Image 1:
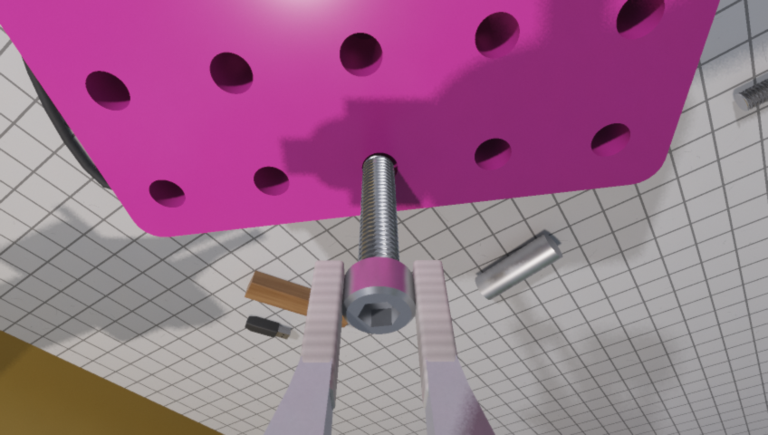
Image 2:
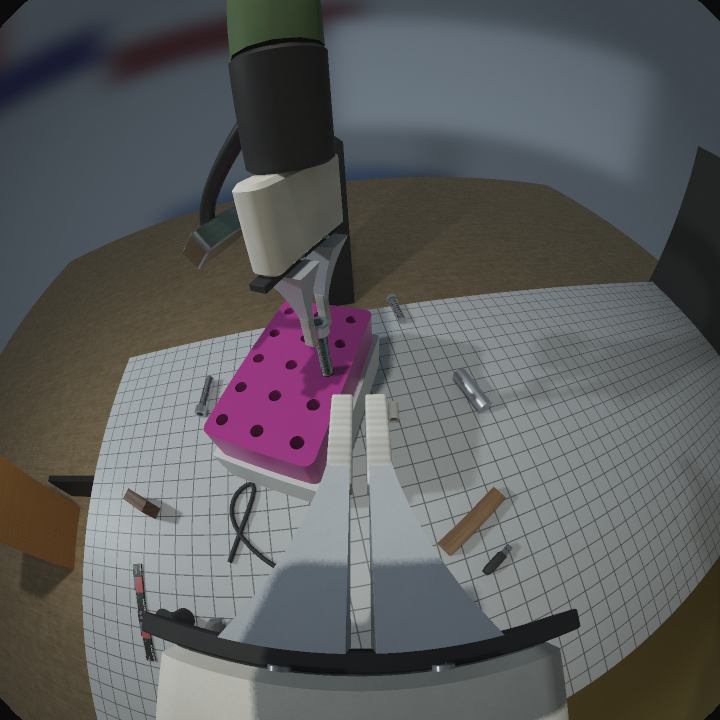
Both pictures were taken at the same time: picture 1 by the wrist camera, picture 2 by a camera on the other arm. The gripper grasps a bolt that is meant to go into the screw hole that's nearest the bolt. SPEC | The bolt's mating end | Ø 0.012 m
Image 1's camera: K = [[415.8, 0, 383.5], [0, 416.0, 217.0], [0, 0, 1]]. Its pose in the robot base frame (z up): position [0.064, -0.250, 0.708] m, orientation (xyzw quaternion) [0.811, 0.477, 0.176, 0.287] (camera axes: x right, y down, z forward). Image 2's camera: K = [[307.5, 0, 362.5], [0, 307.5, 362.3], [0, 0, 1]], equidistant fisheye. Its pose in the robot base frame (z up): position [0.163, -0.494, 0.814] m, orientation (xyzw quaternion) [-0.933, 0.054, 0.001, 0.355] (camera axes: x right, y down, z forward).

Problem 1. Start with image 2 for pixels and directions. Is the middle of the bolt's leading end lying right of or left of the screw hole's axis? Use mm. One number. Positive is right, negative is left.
-0.4

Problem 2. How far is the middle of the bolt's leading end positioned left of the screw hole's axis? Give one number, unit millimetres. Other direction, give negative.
+0.4

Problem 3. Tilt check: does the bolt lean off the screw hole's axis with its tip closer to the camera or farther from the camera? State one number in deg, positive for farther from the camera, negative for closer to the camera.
0

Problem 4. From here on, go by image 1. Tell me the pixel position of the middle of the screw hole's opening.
(379, 168)

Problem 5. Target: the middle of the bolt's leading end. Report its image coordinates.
(378, 168)

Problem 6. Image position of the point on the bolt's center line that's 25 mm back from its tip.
(378, 210)

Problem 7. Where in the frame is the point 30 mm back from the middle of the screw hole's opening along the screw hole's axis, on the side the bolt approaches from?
(380, 219)

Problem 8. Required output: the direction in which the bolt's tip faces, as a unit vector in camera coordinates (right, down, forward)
[-0.01, -0.63, 0.77]

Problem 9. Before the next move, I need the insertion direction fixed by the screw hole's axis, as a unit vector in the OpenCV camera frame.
[-0.01, -0.63, 0.77]

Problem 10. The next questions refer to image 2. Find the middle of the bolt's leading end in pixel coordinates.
(327, 372)

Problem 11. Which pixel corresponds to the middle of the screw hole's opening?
(327, 371)

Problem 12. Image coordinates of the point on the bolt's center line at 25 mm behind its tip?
(324, 355)

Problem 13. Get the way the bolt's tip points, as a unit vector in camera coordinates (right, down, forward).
[0.04, 0.66, 0.75]

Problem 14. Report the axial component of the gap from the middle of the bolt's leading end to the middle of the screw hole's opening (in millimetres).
0.1

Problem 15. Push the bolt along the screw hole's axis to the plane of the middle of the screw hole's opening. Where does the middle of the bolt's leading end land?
(327, 372)

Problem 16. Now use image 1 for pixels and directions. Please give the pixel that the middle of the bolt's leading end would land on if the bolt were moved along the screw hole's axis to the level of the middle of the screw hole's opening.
(378, 168)

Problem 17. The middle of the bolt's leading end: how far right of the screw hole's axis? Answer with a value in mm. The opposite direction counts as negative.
-0.6
